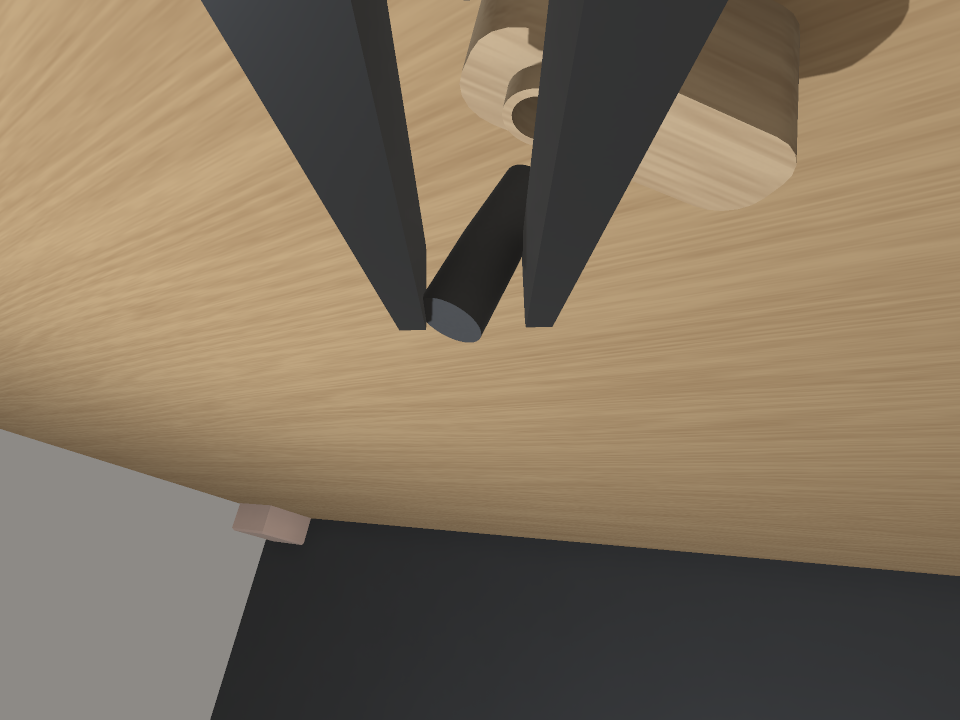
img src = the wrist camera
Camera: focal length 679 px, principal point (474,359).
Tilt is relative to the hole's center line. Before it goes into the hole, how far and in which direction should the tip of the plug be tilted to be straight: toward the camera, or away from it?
4° toward the camera
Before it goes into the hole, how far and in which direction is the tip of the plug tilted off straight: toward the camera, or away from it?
4° away from the camera
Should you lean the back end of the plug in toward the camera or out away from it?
away
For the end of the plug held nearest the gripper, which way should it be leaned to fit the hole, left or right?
right
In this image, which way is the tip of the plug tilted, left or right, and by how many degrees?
Right, 15 degrees
